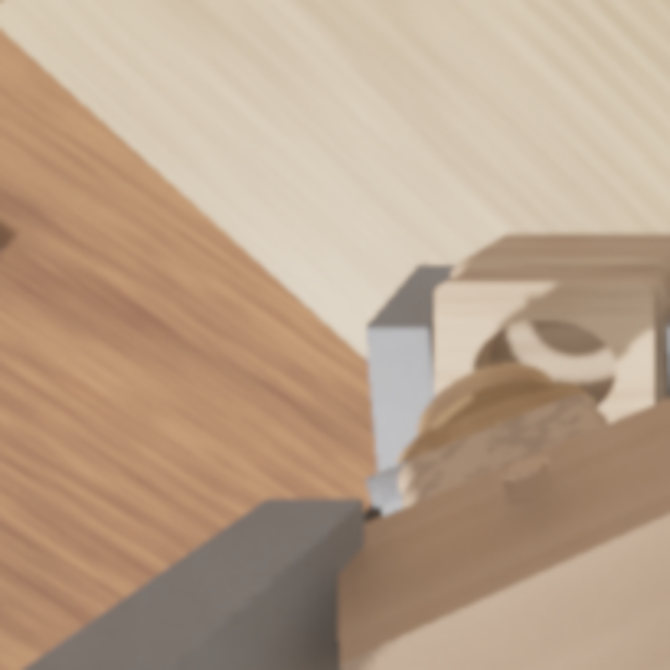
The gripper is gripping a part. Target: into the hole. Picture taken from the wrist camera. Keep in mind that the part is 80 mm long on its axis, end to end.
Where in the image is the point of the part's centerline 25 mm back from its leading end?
[510, 467]
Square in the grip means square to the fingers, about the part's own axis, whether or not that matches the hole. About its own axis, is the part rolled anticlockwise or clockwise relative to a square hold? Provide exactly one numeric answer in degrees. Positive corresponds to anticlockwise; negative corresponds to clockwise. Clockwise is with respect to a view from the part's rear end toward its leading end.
15
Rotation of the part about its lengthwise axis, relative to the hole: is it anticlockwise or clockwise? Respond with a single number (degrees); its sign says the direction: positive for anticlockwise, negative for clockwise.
15
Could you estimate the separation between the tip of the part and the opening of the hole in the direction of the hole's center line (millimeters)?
9.1
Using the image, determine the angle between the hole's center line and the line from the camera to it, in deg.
26
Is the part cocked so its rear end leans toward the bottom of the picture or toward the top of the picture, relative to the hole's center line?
up
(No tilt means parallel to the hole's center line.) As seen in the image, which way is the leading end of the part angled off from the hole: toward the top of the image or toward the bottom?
bottom
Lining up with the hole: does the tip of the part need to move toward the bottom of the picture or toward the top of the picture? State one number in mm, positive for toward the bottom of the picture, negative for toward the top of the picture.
-2.6
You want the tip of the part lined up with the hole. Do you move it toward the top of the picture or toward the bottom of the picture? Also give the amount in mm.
2.6 mm up
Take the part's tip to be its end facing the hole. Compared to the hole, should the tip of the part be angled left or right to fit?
Right.
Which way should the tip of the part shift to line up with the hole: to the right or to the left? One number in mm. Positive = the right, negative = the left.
5.0
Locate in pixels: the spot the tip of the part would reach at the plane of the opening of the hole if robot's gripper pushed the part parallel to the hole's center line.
[511, 389]
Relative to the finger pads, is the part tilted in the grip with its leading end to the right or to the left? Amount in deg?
27° left
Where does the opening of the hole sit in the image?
[544, 372]
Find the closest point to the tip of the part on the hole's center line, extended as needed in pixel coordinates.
[522, 393]
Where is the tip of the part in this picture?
[487, 411]
